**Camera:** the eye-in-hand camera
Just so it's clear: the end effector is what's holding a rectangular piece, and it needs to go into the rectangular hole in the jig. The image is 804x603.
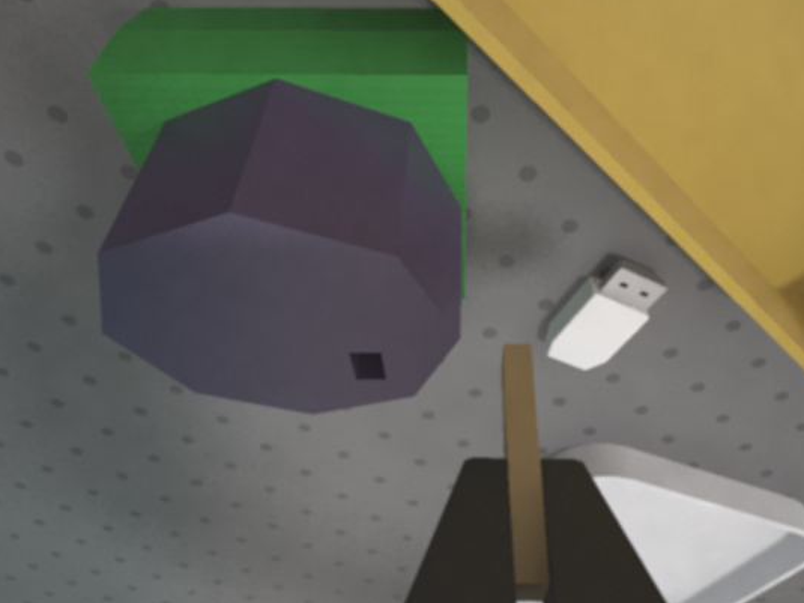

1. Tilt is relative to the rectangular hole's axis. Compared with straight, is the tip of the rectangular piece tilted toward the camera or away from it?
The tip is tilted 3° away from the camera.
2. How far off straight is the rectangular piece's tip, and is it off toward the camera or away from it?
3°, away from the camera
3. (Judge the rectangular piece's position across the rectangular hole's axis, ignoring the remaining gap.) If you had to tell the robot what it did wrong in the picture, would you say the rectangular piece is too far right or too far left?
I'd say it's too far right.
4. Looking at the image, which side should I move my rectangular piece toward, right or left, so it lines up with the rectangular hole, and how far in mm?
Left, 25.6 mm
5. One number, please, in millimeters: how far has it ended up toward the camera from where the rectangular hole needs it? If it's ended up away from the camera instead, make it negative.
+8.9 mm
